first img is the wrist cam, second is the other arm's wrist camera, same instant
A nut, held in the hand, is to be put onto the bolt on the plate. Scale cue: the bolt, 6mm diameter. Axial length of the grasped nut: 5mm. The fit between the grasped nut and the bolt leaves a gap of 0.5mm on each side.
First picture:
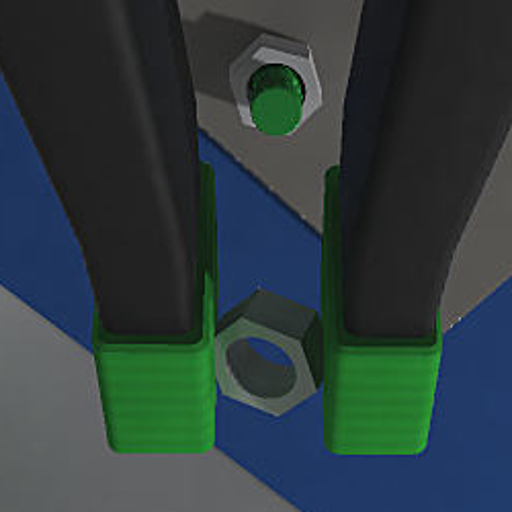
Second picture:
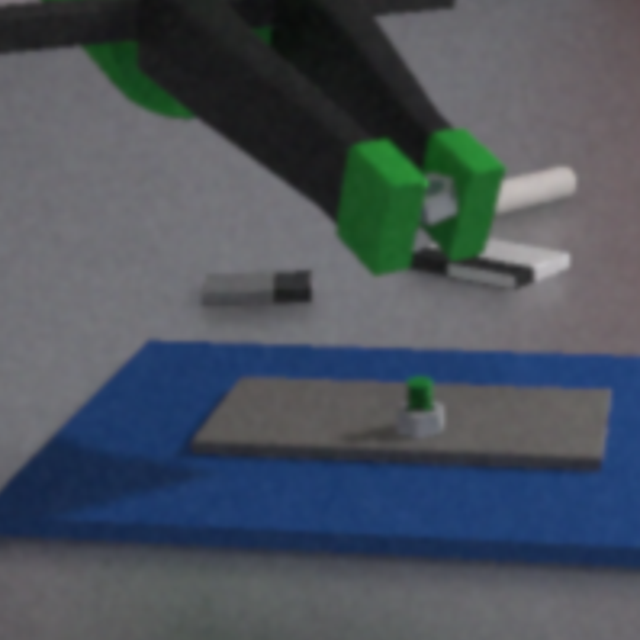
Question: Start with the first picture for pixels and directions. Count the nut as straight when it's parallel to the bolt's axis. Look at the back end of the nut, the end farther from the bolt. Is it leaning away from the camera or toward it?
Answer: Away
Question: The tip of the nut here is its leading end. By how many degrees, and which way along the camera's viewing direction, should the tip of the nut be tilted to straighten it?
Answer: 8° away from the camera
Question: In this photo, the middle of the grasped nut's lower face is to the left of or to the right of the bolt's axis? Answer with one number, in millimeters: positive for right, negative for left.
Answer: 0.1
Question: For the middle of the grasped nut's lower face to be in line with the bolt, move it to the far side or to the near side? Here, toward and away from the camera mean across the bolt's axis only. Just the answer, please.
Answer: Near side
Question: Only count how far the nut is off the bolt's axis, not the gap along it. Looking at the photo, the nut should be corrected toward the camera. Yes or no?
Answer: Yes
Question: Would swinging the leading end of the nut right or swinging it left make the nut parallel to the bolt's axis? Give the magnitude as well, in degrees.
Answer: Left, 20°
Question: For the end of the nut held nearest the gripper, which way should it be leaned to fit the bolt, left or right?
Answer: right
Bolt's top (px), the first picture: [276, 112]
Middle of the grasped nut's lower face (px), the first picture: [279, 335]
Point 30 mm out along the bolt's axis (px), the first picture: [277, 229]
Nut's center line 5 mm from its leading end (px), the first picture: [260, 367]
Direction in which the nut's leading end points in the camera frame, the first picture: [0.25, -0.64, 0.73]
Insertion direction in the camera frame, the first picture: [-0.10, -0.57, 0.82]
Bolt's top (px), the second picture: [419, 380]
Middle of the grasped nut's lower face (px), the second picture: [433, 210]
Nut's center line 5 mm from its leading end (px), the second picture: [427, 189]
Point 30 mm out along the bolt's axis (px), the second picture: [415, 246]
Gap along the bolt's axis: 39.1 mm
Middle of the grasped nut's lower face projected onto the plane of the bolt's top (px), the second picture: [437, 388]
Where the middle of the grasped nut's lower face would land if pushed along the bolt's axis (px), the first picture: [277, 166]
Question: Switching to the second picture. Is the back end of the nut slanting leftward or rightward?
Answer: It slants leftward.
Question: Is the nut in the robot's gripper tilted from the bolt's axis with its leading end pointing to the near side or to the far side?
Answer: Far side
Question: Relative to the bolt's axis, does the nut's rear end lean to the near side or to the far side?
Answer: Near side
